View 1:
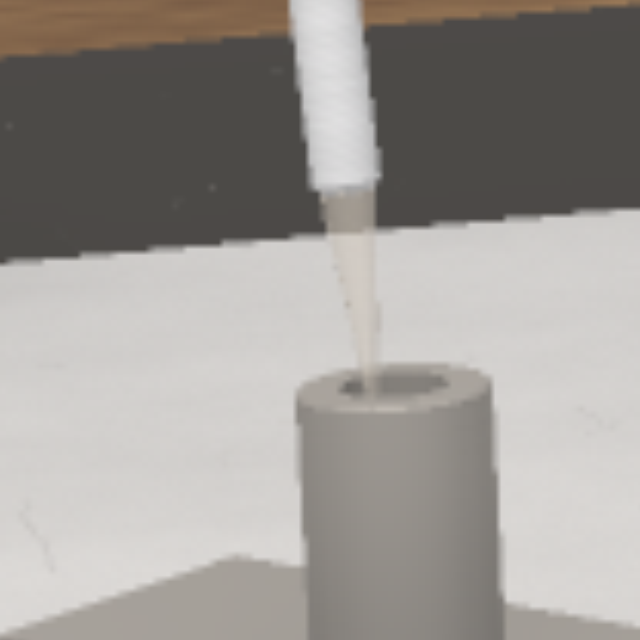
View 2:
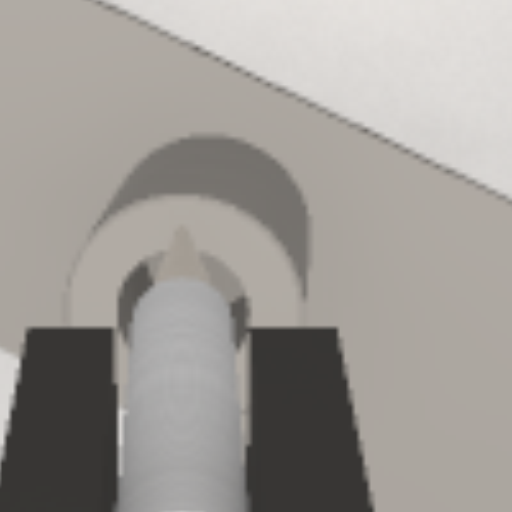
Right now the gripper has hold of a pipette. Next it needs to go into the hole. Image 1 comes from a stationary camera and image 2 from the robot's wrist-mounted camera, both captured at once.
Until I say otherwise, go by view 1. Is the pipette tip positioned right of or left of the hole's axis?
Left

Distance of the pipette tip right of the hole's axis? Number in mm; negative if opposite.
-2

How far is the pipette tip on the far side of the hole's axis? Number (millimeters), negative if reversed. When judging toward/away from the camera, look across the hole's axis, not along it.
-7

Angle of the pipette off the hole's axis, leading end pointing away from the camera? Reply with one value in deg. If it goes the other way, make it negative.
-5

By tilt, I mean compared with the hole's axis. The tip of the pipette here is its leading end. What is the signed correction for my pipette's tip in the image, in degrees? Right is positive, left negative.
-4°

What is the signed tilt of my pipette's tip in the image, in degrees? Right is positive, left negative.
4°

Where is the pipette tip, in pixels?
(372, 394)

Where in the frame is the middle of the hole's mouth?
(393, 385)

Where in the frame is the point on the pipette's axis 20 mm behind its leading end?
(348, 202)

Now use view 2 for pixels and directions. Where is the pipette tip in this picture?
(182, 232)

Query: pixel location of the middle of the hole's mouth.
(182, 313)

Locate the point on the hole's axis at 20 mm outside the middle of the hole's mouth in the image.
(157, 389)

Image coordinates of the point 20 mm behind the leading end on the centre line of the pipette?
(182, 314)

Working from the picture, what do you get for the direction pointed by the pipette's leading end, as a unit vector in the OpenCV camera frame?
[0.00, -0.27, 0.96]

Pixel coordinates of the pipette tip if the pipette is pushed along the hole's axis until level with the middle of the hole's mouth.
(183, 230)

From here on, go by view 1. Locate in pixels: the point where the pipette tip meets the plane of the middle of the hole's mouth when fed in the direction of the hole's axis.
(372, 401)

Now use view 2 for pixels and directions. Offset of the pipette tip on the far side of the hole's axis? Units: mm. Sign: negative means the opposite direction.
-7

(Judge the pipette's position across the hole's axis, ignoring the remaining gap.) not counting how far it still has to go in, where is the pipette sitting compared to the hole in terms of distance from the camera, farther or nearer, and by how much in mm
nearer, 7 mm
